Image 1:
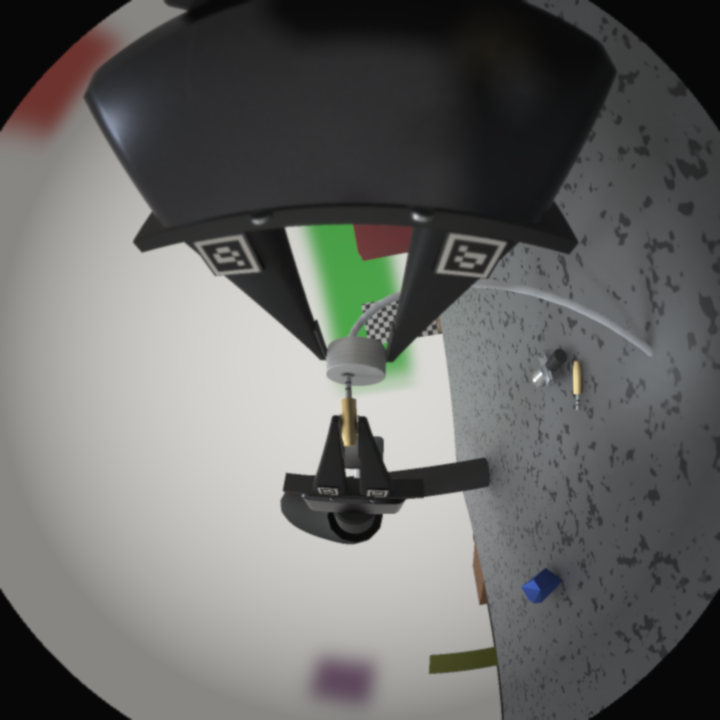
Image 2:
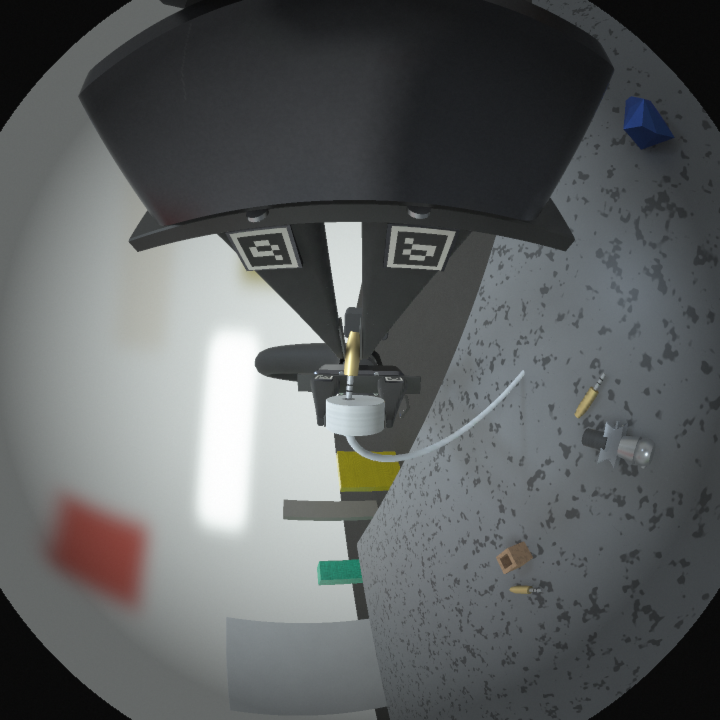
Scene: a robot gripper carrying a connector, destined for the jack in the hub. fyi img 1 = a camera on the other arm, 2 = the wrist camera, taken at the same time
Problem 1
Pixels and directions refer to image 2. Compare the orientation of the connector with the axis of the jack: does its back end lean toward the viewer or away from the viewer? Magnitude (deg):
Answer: 0°
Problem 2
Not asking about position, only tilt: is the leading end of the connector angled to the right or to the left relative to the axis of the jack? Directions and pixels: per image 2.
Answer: left
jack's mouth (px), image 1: (347, 374)
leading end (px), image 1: (348, 375)
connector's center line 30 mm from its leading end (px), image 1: (349, 429)
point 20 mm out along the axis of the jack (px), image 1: (345, 410)
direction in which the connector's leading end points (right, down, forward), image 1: [-0.04, -0.91, 0.41]
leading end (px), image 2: (348, 398)
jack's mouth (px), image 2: (348, 399)
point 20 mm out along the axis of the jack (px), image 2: (348, 364)
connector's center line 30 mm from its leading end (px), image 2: (353, 346)
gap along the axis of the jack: 0.2 mm
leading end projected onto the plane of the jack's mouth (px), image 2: (348, 399)
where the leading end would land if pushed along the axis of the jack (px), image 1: (348, 374)
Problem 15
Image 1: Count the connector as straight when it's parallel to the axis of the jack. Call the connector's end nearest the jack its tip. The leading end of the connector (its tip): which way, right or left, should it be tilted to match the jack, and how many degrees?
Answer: Right, 4°
